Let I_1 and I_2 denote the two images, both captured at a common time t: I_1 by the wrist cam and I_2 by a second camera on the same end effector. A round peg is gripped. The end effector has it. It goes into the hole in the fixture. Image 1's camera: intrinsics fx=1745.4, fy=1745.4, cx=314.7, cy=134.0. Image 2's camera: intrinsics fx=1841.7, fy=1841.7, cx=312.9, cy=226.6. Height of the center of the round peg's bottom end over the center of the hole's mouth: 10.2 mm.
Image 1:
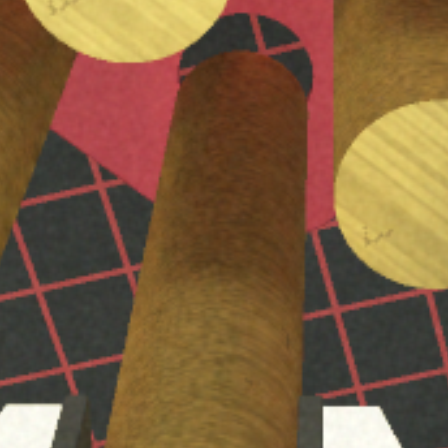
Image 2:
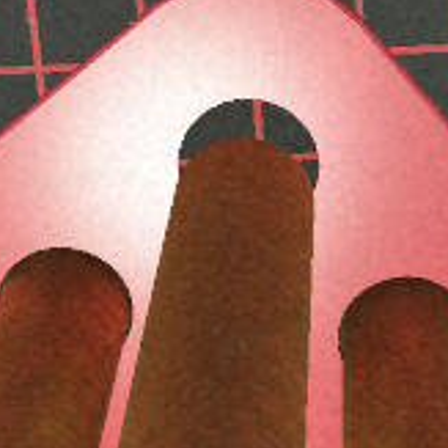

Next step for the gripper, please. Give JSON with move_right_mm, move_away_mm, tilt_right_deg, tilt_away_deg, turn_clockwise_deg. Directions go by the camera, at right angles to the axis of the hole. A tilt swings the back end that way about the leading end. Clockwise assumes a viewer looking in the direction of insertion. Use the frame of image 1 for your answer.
{"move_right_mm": 0.0, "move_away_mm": 0.0, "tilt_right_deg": 0, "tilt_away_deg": 0, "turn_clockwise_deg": 0}
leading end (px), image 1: (241, 113)
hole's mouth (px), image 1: (245, 76)
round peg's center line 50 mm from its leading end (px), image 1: (213, 363)
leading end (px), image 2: (243, 203)
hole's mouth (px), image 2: (248, 165)
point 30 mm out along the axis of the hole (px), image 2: (233, 290)
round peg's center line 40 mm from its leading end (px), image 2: (218, 400)
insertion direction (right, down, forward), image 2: [0.01, -0.40, 0.92]
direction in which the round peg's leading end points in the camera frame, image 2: [0.02, -0.40, 0.92]
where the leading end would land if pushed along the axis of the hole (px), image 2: (248, 165)
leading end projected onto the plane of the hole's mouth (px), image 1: (245, 77)
